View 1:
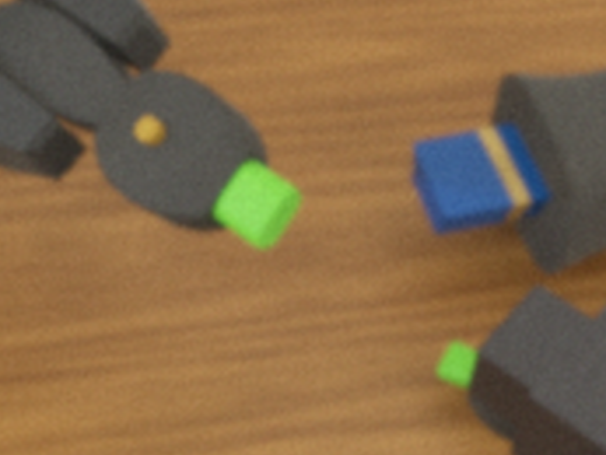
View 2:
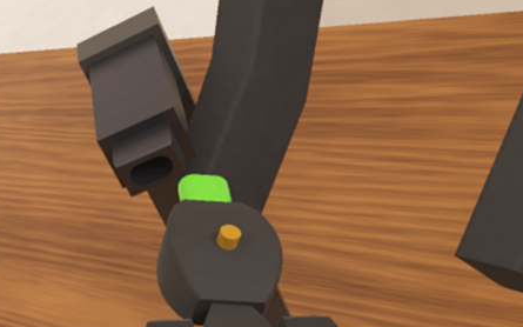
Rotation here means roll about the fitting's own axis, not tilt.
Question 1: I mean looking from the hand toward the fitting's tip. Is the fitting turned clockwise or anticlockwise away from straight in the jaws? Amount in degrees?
clockwise, 7.6 degrees
